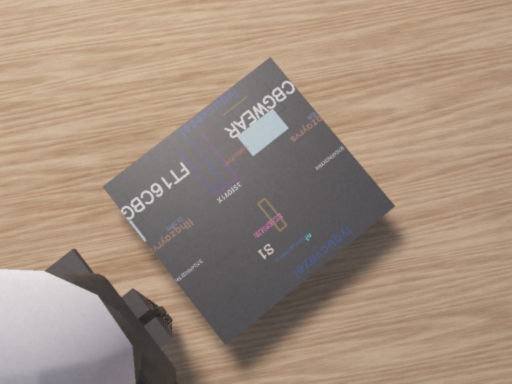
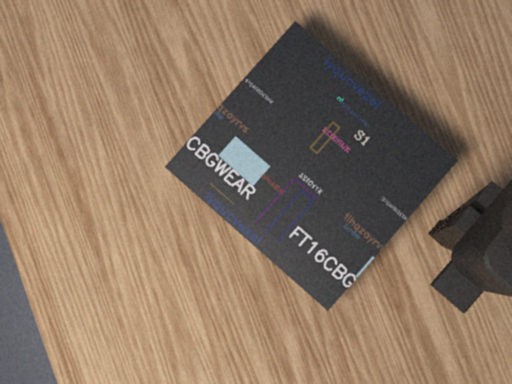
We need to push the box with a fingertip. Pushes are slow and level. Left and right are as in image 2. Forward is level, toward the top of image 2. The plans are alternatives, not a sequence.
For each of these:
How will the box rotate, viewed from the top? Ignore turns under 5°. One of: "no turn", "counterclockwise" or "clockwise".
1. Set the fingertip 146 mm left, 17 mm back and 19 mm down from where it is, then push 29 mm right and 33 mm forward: no turn
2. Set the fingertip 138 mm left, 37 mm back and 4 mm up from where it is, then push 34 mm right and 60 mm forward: no turn
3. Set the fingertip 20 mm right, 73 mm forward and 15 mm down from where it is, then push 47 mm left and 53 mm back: clockwise
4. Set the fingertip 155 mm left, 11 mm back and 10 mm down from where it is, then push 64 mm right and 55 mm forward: no turn
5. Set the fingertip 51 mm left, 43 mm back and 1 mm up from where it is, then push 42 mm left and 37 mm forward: clockwise
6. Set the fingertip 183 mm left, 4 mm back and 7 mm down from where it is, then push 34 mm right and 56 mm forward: clockwise
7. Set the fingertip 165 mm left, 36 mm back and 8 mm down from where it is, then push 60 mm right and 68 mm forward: no turn
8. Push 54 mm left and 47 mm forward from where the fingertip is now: counterclockwise
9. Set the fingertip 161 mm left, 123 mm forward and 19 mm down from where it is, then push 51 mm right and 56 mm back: no turn
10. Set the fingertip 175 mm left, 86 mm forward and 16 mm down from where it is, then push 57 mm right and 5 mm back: clockwise
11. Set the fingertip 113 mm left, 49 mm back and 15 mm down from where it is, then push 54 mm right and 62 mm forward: counterclockwise
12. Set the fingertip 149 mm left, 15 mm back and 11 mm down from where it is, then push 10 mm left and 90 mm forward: clockwise
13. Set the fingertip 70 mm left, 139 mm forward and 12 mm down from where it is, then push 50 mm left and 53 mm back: counterclockwise
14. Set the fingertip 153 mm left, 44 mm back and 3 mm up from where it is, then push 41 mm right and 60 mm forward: no turn
